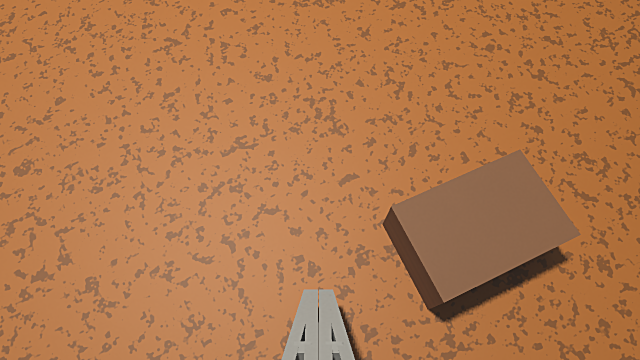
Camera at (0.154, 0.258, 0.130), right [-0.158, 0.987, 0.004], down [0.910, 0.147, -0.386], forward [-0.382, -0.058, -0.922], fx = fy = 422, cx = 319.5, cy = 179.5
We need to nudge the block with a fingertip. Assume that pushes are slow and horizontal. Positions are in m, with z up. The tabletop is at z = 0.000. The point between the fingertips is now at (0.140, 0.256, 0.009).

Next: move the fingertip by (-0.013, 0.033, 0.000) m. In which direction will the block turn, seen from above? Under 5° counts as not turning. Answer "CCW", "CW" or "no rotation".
CCW

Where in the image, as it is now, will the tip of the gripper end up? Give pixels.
(441, 276)

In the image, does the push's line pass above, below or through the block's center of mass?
Below it
